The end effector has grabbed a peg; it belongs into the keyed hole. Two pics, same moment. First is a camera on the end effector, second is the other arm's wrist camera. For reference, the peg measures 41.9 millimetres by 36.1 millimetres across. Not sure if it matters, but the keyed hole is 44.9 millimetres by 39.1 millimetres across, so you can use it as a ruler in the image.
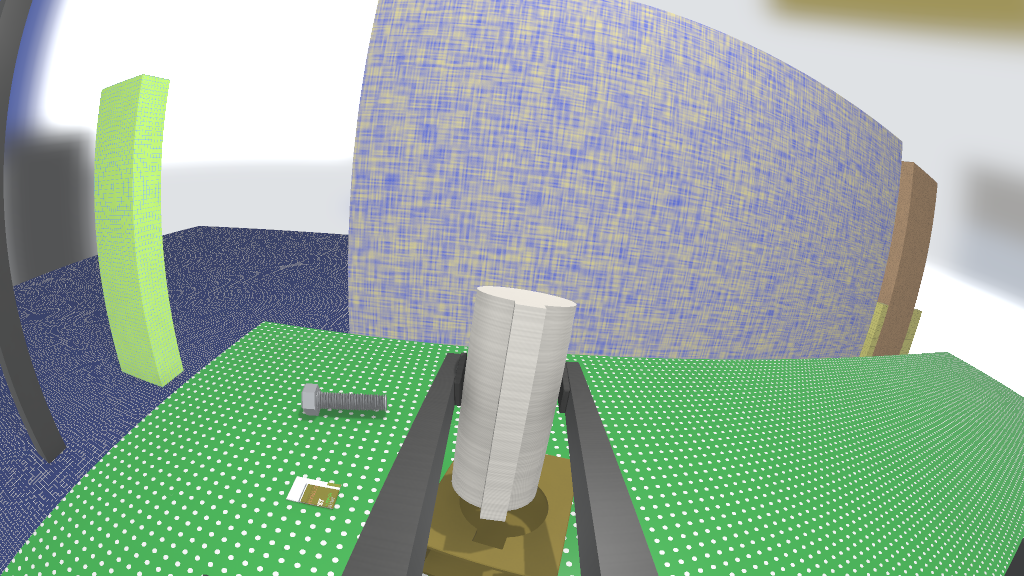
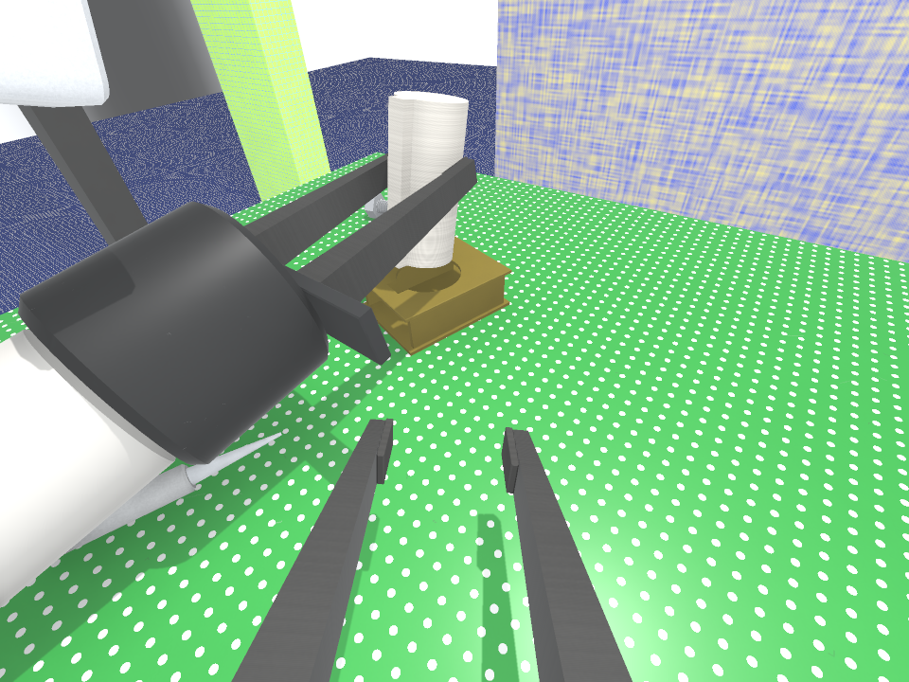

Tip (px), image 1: [494, 483]
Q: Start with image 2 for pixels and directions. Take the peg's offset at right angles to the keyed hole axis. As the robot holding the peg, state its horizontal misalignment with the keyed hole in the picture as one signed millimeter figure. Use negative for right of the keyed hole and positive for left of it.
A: +3 mm
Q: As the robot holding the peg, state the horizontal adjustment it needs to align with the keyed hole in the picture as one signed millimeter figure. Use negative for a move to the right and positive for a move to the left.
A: -3 mm
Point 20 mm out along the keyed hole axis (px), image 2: [425, 243]
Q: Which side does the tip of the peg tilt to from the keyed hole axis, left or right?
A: Left
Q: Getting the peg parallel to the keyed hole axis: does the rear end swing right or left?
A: Left
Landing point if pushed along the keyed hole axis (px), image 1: [492, 499]
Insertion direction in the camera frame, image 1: [-0.12, 0.96, 0.27]
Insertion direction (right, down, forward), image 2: [0.04, 0.75, 0.66]
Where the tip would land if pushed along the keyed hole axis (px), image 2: [423, 269]
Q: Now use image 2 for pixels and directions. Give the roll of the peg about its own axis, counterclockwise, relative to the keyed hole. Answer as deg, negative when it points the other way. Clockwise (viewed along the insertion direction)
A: +14
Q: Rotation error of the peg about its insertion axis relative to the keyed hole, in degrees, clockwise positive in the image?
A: -14
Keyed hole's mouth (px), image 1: [504, 502]
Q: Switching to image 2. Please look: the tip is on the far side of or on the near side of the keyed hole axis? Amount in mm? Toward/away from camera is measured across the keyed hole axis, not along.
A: Far side, 5 mm
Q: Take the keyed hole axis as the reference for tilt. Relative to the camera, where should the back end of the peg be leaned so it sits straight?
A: Toward the camera
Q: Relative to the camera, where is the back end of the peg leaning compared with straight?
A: Away from the camera
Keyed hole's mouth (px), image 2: [428, 273]
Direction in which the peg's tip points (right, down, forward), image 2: [-0.10, 0.81, 0.58]
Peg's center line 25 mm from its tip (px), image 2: [424, 212]
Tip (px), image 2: [422, 254]
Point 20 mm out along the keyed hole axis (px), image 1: [509, 471]
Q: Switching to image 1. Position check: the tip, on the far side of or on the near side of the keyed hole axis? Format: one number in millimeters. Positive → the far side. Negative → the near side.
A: +1
